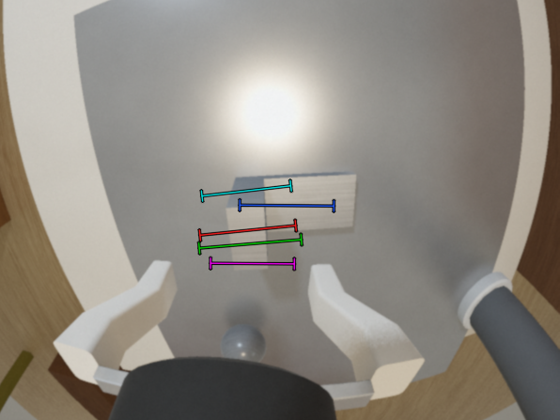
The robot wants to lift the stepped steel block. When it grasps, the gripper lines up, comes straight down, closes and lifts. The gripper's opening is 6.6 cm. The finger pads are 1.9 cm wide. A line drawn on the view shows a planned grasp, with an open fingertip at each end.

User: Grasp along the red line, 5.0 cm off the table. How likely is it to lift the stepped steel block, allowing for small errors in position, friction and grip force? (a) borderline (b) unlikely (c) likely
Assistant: c
